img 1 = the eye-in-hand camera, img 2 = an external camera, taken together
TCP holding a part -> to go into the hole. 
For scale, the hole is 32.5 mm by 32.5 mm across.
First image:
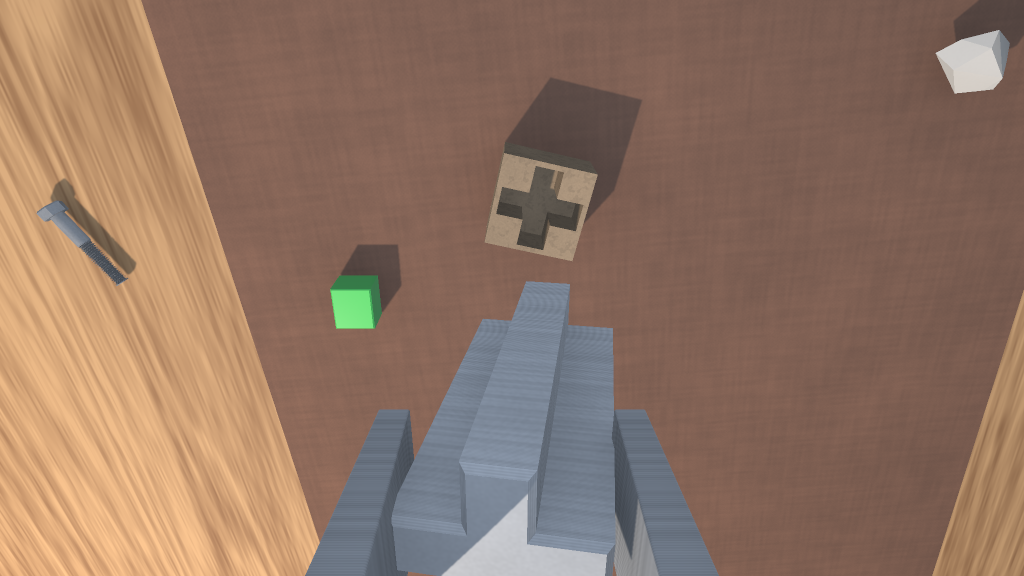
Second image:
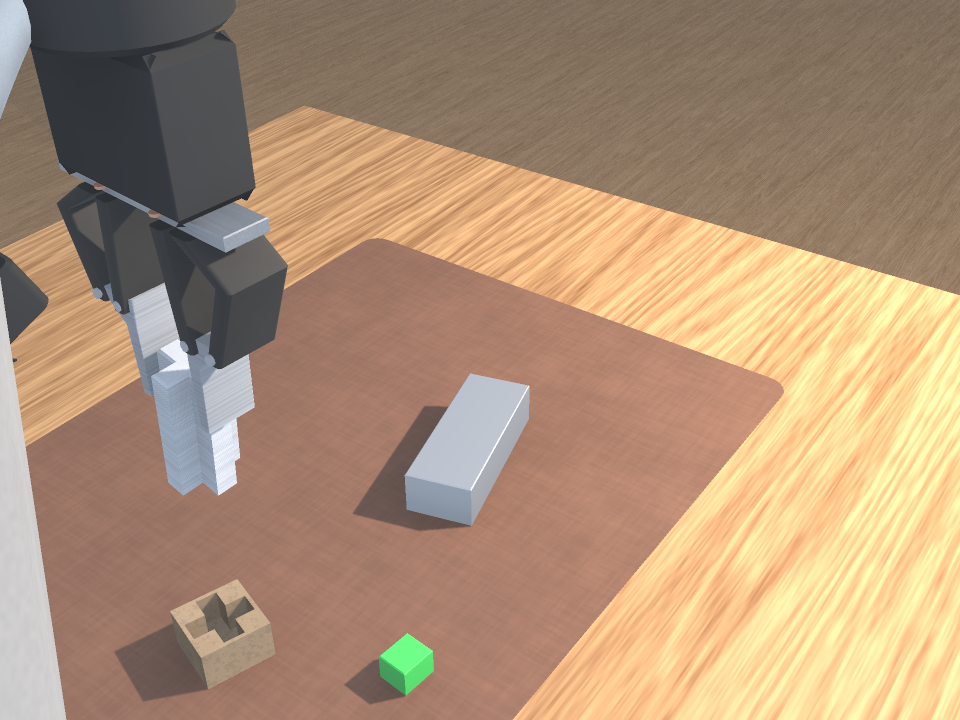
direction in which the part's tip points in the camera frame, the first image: [0.16, -0.37, 0.91]
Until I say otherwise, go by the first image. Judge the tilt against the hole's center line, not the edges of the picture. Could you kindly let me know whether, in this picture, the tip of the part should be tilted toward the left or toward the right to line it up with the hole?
The tip should be tilted toward the left.
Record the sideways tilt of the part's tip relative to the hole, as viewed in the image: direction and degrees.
Right, 9°
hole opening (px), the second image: [219, 617]
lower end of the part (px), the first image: [546, 340]
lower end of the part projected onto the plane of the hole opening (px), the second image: [232, 612]
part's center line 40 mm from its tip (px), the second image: [196, 409]
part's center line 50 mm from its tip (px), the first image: [516, 477]
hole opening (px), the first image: [539, 209]
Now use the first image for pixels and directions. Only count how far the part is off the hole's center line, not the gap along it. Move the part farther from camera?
No
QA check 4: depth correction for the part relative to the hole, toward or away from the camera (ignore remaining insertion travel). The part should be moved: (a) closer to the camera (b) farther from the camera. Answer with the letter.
a
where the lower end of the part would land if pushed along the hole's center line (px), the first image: [534, 224]
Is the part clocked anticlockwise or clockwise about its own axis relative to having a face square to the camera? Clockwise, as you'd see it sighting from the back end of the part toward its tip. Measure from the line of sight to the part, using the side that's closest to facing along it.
anticlockwise
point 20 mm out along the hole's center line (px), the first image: [542, 225]
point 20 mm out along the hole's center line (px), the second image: [214, 588]
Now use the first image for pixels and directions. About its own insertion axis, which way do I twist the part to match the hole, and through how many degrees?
Clockwise, through 13 degrees.
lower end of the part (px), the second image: [204, 471]
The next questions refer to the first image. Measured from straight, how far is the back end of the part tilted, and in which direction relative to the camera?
4°, toward the camera
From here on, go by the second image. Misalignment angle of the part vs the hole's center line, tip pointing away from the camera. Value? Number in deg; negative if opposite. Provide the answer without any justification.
9
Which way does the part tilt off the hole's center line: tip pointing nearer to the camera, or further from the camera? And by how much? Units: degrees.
further, 9°
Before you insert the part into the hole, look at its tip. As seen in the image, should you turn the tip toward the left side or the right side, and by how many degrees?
The right side, 2 degrees
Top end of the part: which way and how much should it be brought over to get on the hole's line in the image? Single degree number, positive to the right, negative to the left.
-2°
